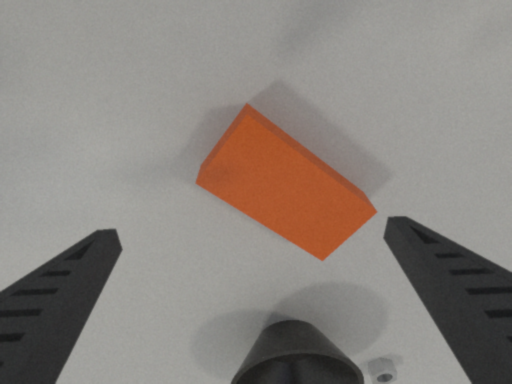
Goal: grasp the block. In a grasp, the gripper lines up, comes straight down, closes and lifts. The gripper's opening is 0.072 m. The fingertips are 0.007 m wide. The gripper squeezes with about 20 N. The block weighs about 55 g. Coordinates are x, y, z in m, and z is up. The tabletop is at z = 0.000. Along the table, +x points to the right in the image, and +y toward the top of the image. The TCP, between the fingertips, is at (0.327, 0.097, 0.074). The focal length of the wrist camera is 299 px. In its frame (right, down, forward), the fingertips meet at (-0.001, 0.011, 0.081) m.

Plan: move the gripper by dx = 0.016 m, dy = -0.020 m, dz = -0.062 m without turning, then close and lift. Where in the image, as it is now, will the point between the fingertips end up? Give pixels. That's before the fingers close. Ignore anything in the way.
(284, 187)

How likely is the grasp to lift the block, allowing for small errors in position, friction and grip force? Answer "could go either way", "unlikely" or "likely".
could go either way

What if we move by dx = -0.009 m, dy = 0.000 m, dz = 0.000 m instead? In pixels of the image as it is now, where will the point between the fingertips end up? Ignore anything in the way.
(220, 234)

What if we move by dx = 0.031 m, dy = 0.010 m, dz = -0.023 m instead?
(346, 163)

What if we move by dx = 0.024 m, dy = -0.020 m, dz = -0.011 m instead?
(325, 258)
